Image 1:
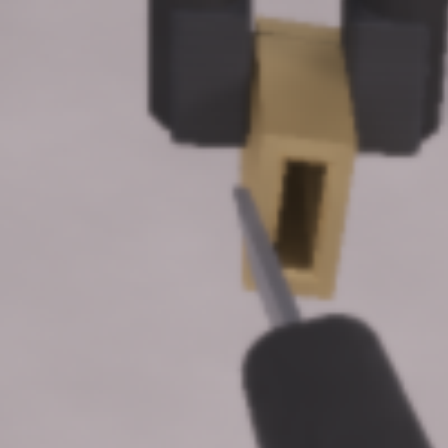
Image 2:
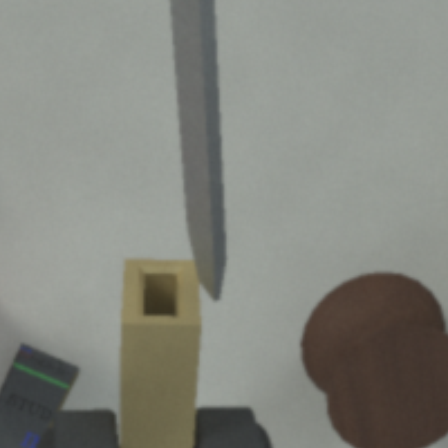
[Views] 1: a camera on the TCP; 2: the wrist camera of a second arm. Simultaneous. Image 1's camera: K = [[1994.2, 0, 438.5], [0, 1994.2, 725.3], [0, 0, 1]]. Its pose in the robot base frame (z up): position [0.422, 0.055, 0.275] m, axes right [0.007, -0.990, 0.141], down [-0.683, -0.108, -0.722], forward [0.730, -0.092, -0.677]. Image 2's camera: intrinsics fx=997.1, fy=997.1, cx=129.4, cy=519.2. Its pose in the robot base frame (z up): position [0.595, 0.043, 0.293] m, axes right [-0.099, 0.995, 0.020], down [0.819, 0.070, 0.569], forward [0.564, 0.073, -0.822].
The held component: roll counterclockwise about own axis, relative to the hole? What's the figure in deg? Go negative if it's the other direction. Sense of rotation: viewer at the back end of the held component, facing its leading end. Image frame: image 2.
19
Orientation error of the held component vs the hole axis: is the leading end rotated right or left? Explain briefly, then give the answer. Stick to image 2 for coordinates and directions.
Leading end at (209, 290)
30 mm back along its center line: (197, 94)
If it were straight, that would be at (224, 88)
The difference has a component of 26.8 px left
At about 7.45 px/mm, that's 26.8 / 7.45 = 3.6 mm
Its back end leans asin(3.6 / 30) = 7° that way, so its leading end points right
=> right
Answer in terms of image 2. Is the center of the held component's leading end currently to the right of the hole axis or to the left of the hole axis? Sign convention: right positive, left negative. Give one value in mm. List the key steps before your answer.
Leading end at (209, 290), hole at (161, 290)
Gap along the axis ≈ 0.3 mm
Pushed straight in, it lands at (209, 292)
Its miss has a component of 48.1 px right
Scale that way ≈ 6.46 px/mm
Offset = 48.1 / 6.46 = 7.4 mm
=> 7.4
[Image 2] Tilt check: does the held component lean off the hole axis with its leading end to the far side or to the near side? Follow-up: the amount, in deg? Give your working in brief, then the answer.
If it were straight, the held component would be seen about 63° from end-on
It's seen about 59° from end-on
Its back end leans 63 - 59 = 4° to the near side, so its leading end points to the far side
=> far side, 4°
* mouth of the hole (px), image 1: (299, 219)
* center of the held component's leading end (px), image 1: (241, 210)
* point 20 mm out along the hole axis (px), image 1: (305, 288)
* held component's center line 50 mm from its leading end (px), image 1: (308, 379)
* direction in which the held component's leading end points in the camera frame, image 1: [-0.22, -0.57, 0.79]
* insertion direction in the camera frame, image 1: [-0.09, -0.62, 0.78]
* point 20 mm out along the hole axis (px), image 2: (166, 161)
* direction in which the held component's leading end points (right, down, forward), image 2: [0.11, 0.71, 0.69]
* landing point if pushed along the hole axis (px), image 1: (241, 209)
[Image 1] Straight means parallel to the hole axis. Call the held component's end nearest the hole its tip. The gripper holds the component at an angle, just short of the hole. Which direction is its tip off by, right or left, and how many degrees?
Left, 8 degrees
